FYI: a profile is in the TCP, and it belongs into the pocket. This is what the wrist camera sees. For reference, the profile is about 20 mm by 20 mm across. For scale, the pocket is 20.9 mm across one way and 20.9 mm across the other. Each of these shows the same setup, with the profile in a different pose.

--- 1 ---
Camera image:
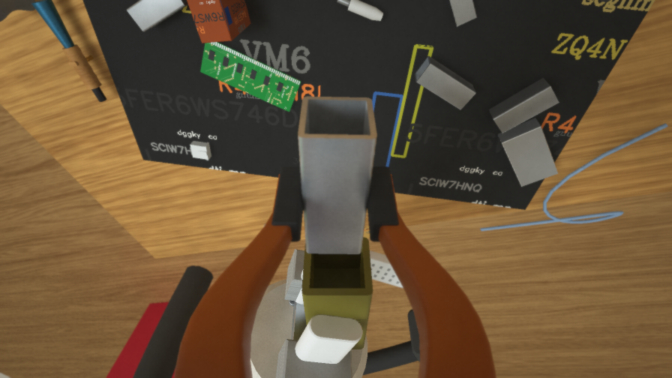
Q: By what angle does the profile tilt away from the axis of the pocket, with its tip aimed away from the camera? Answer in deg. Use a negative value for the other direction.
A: 0
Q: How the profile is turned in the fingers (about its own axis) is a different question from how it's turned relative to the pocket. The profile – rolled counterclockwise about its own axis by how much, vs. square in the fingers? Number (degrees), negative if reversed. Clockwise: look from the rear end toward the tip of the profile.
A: 0
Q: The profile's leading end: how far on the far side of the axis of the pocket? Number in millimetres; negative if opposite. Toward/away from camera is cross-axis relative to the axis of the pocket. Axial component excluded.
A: 6
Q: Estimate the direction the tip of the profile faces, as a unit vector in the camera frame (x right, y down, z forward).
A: [-0.02, 0.70, 0.72]
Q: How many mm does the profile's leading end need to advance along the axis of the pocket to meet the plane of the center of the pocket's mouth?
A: 14 mm

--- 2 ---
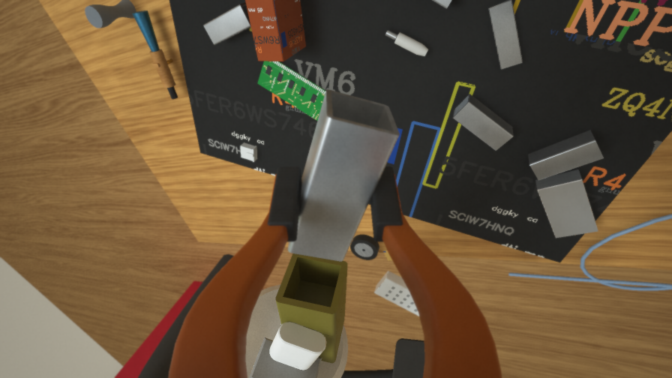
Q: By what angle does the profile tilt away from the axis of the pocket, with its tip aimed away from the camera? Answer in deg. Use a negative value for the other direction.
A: -6
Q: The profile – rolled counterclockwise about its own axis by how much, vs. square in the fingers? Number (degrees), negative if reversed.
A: 2
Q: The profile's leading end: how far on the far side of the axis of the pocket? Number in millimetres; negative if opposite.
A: -3
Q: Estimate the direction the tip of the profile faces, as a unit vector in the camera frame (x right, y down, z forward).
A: [-0.28, 0.77, 0.58]
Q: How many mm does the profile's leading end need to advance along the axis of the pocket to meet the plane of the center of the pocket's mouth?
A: 34 mm
